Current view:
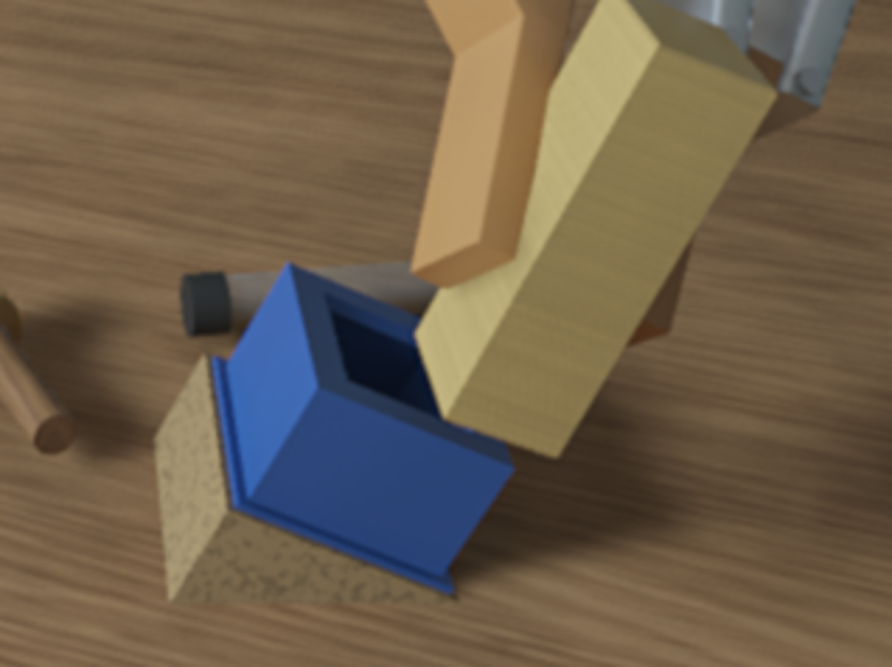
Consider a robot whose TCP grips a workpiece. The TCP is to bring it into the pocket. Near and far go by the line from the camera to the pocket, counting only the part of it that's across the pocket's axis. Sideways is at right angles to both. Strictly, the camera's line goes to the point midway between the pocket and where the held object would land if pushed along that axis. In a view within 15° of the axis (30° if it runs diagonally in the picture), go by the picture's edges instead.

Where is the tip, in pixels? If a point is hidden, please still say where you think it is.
(482, 396)
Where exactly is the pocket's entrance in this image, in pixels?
(395, 360)
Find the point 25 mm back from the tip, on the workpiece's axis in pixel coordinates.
(559, 264)
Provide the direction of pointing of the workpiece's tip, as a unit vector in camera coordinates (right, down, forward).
[-0.37, 0.85, 0.38]
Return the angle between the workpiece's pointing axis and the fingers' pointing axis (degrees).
47°
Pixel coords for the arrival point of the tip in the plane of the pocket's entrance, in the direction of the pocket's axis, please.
(449, 446)
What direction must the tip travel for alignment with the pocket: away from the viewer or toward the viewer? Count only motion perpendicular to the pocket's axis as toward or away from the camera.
Away
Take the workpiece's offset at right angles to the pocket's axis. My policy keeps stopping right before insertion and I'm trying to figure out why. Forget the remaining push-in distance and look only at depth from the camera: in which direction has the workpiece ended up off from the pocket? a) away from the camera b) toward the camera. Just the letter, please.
b
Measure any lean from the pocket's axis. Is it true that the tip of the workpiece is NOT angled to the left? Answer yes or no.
yes
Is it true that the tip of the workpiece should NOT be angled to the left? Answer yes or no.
no
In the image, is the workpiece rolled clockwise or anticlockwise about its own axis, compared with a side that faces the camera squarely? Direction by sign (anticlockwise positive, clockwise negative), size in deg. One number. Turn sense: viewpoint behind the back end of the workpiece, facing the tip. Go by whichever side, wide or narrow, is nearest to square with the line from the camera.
26
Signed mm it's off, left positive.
-14.4 mm
